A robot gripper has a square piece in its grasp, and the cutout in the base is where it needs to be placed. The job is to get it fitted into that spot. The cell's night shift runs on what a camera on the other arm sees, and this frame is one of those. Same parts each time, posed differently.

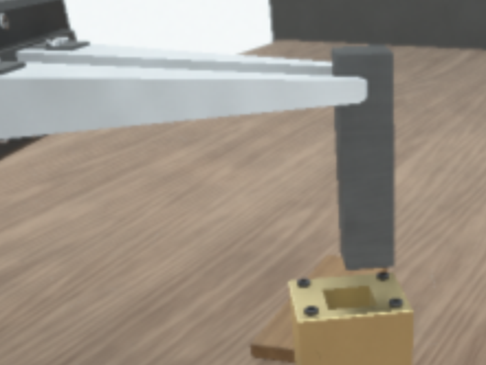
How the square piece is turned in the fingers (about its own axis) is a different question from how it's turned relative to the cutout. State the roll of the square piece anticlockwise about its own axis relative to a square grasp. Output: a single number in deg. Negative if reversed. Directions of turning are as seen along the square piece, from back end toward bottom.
14
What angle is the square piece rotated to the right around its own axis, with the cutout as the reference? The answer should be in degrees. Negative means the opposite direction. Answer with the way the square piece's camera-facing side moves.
-1
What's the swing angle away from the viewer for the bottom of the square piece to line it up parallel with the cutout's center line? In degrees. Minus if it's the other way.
2
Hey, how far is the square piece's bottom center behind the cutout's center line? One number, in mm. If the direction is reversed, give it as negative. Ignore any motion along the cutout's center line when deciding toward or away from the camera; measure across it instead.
8
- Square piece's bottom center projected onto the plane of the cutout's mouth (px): (367, 288)
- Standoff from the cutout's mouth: 11 mm

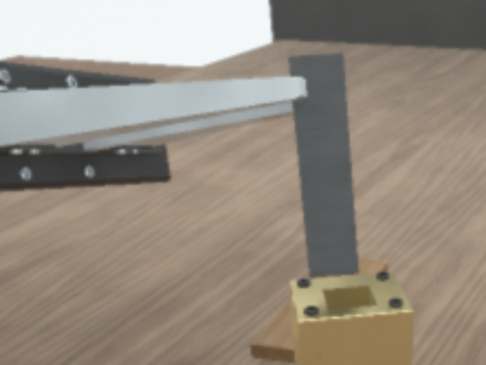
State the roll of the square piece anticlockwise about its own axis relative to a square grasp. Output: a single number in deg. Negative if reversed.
31
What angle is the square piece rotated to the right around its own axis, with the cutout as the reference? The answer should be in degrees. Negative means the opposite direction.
-5
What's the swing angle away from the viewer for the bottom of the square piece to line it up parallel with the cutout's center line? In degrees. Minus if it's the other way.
16
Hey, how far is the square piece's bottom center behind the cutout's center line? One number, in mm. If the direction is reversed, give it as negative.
-1
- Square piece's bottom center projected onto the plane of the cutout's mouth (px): (334, 298)
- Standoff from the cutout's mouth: 10 mm

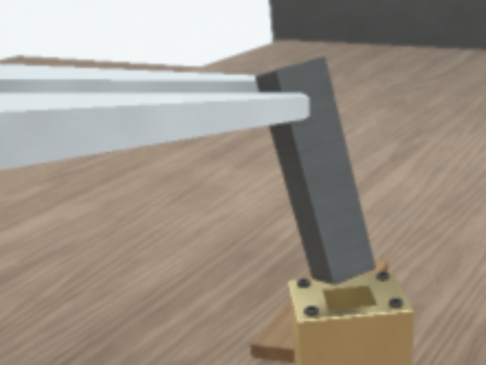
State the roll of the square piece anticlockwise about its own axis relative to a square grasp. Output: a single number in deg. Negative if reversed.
23
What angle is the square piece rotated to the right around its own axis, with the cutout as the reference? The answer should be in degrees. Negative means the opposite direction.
22
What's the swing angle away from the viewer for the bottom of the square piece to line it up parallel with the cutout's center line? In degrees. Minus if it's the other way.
9
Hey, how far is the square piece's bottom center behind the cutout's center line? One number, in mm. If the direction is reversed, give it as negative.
0
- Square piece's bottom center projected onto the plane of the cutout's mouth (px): (344, 297)
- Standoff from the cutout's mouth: 9 mm

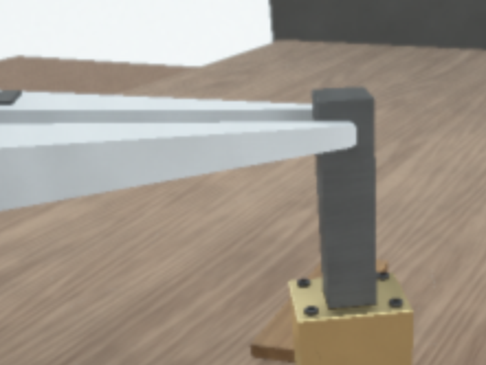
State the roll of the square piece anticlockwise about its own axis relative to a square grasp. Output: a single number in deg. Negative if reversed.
0
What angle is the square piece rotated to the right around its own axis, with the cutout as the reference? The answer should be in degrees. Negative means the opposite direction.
0
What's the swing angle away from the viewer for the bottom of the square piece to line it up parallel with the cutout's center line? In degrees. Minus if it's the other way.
0
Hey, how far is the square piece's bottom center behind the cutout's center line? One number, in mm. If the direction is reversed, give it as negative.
0
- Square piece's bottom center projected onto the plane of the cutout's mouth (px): (349, 297)
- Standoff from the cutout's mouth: 0 mm

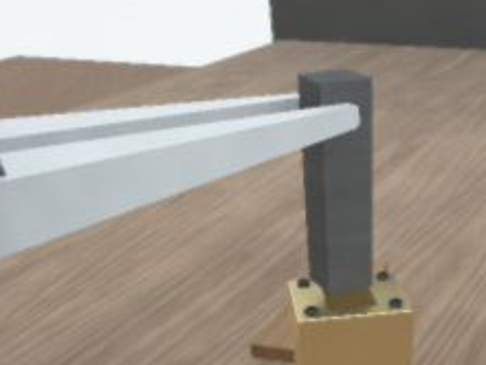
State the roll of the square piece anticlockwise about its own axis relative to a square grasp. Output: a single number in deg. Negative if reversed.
0
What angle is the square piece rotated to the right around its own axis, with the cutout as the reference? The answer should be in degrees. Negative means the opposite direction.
17
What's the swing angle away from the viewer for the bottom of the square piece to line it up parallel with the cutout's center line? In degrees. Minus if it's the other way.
0
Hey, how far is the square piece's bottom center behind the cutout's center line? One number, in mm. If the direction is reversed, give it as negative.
2
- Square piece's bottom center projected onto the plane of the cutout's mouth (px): (341, 295)
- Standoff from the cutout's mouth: 5 mm

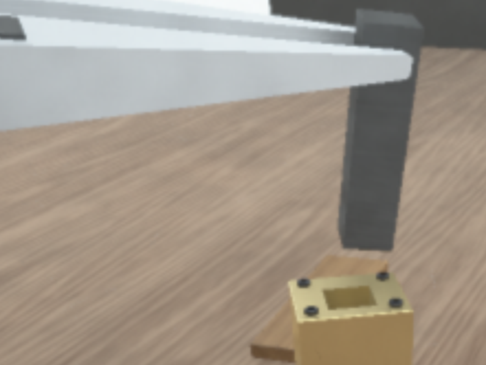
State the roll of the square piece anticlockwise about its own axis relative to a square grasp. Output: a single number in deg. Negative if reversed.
-16
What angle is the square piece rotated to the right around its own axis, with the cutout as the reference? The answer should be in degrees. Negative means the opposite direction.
-2
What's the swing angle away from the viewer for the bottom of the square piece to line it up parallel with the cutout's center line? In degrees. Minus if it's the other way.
-3
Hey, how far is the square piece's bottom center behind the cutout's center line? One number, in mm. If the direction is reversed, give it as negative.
0
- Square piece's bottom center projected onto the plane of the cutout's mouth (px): (365, 296)
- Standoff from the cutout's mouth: 22 mm

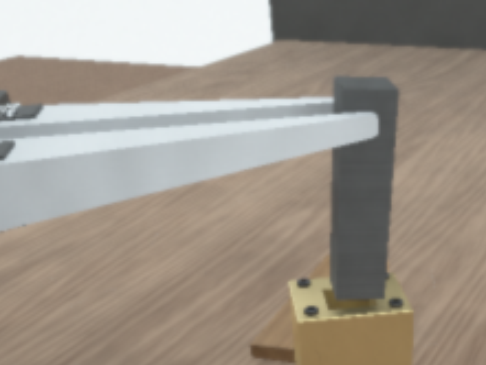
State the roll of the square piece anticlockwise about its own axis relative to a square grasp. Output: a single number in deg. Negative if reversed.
0
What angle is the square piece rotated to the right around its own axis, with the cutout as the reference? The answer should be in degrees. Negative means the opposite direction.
0
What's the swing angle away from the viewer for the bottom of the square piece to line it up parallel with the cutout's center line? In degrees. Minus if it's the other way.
0
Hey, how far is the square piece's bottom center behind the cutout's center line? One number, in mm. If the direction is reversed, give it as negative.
-2
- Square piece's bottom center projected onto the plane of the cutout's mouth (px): (356, 299)
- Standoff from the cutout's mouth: 4 mm

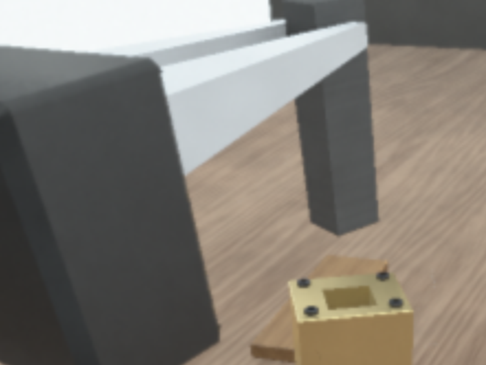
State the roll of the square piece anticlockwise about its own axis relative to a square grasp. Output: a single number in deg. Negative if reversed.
-18
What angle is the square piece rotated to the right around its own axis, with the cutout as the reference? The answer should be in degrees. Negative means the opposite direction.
26
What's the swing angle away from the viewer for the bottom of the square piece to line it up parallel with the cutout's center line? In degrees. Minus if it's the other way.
-2
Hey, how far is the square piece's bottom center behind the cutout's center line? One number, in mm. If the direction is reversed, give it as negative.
5
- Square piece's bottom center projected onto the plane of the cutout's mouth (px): (346, 291)
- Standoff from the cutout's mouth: 26 mm
